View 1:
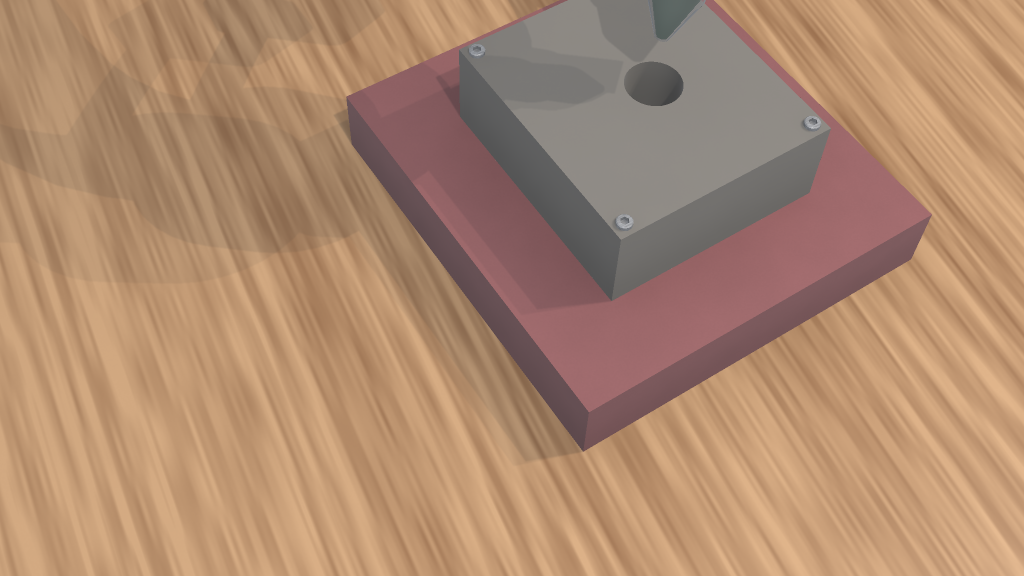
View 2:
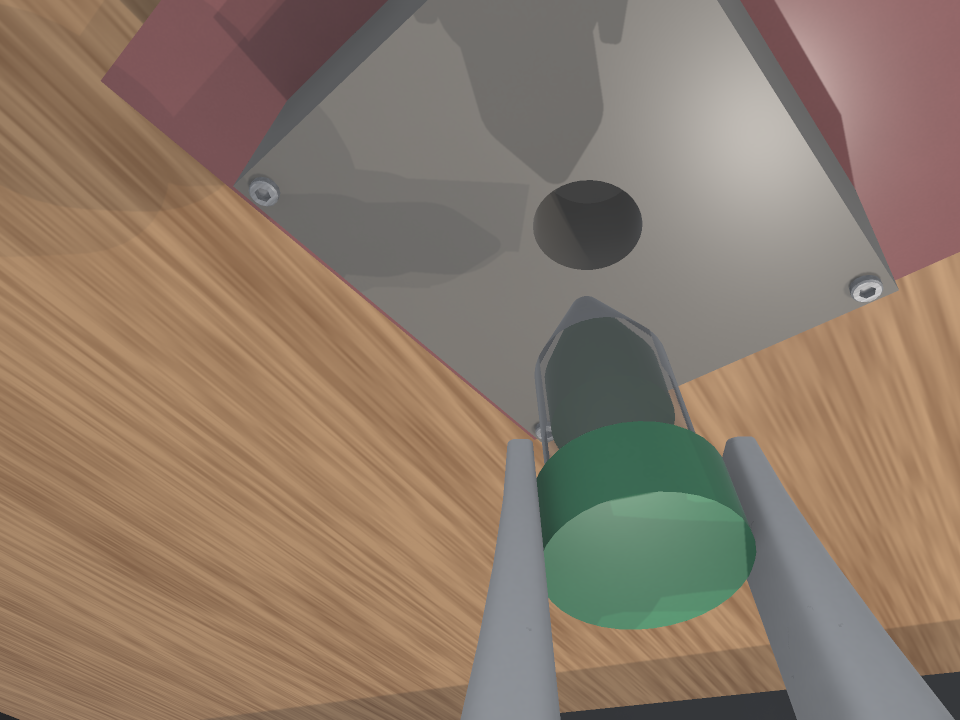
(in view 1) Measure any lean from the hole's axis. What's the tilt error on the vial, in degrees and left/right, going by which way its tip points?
7° left

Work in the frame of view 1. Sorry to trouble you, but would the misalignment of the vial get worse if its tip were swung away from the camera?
No

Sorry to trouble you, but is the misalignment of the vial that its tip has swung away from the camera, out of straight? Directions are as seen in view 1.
No
